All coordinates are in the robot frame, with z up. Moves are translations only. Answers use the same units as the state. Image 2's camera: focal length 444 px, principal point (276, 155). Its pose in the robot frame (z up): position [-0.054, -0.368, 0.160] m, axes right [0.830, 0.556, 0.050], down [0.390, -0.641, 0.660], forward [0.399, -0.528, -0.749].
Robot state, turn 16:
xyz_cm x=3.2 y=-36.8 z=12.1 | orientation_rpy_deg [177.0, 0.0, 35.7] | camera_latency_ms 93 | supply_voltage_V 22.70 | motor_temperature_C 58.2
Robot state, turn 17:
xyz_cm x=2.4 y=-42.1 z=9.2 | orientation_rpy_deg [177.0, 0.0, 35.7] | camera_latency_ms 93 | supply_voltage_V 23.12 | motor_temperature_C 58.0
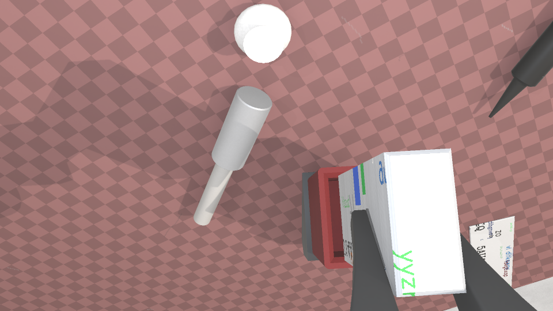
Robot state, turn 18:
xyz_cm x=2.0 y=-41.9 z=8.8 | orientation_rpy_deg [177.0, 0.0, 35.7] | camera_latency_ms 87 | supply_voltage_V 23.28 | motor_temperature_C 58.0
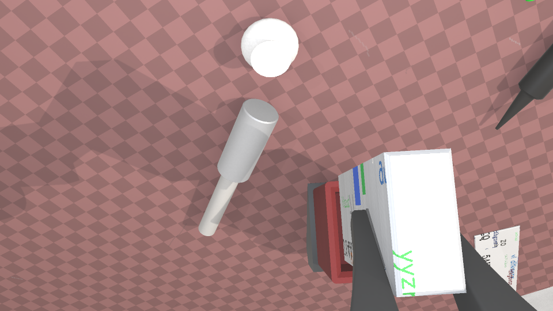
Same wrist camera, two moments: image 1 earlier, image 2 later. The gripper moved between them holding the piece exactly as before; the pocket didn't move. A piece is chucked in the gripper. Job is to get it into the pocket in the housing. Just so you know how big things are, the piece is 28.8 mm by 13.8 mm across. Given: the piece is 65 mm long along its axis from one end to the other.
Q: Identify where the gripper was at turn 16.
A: x=3.2 y=-36.8 z=12.1
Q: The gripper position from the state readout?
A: x=2.0 y=-41.9 z=8.8
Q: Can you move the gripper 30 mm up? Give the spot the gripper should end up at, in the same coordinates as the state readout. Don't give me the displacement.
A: x=2.0 y=-41.9 z=11.8
